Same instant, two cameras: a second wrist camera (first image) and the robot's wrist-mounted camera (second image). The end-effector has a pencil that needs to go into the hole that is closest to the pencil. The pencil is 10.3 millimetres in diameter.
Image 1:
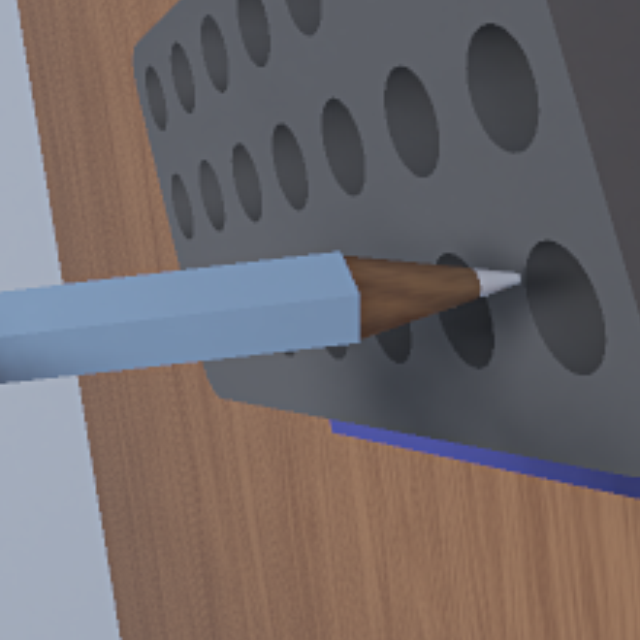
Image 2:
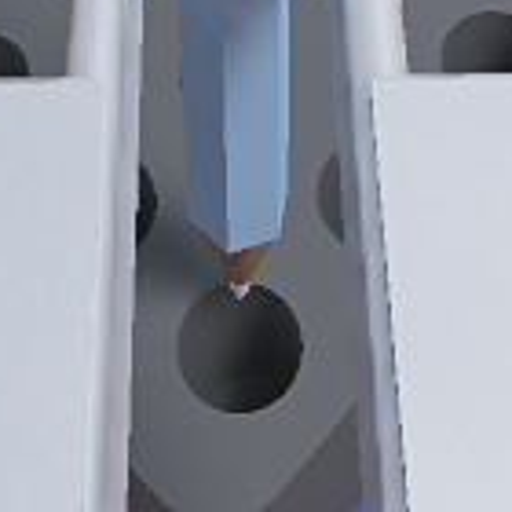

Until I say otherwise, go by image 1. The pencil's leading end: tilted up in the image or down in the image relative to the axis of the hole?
Down
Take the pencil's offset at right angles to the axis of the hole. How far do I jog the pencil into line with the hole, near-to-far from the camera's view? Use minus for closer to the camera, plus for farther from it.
-3 mm
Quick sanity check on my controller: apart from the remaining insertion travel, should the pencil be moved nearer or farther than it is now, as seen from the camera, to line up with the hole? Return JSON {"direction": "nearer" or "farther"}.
{"direction": "nearer"}
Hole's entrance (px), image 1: (563, 307)
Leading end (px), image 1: (517, 278)
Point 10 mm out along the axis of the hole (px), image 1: (458, 326)
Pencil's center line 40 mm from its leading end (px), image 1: (111, 325)
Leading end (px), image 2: (240, 292)
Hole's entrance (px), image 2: (239, 345)
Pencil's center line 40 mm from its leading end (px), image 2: (236, 69)
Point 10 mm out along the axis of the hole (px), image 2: (233, 301)
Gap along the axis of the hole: 2 mm
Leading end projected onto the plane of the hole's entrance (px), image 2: (241, 301)
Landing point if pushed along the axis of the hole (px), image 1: (538, 274)
